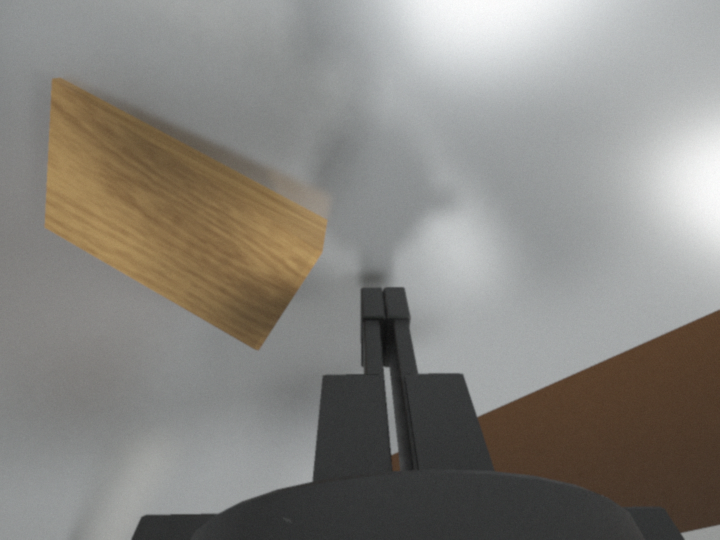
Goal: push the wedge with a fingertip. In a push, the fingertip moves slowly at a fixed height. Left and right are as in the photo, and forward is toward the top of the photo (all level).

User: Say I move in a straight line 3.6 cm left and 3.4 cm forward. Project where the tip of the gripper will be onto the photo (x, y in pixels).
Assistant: (269, 232)

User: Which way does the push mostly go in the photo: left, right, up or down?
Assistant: left

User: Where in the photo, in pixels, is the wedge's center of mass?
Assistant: (211, 245)

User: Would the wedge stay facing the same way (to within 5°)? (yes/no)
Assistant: no
